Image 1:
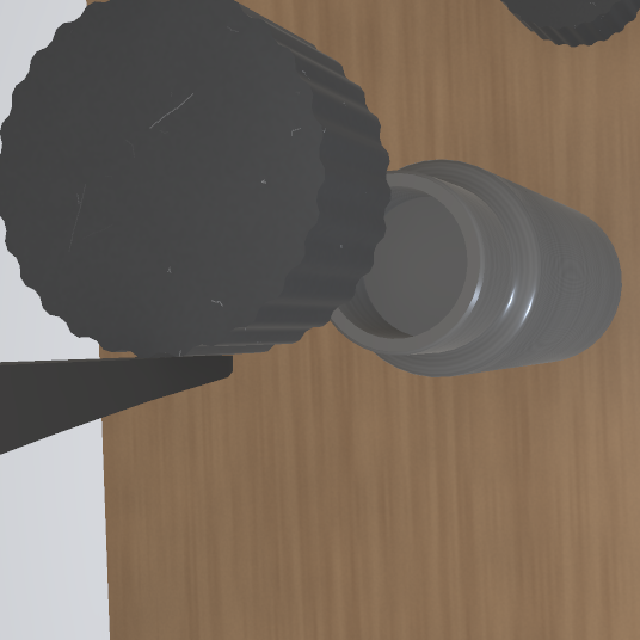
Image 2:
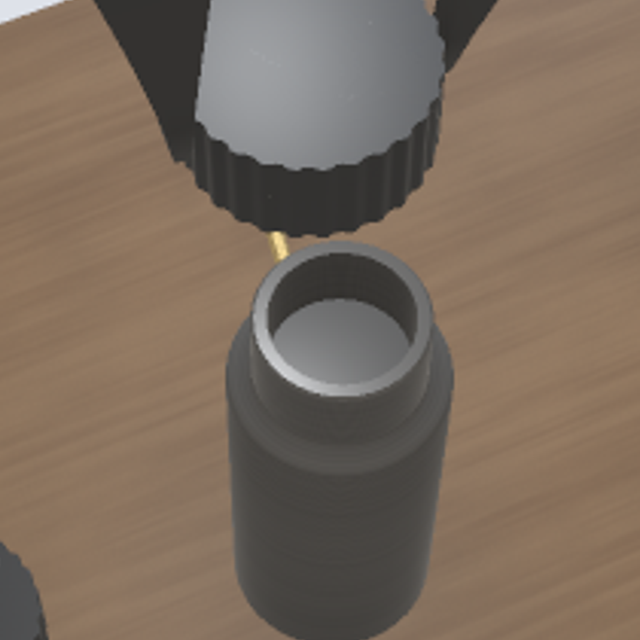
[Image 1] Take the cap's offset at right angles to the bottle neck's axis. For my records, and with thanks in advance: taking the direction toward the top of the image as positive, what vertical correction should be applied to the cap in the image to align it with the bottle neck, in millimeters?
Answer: -6 mm
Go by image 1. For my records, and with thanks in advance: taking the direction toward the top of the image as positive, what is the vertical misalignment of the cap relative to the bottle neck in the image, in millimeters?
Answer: +6 mm
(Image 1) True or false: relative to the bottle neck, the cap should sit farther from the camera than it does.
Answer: True
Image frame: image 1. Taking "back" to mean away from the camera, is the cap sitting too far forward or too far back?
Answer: too far forward
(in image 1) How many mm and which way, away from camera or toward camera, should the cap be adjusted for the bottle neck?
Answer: 2 mm away from the camera.
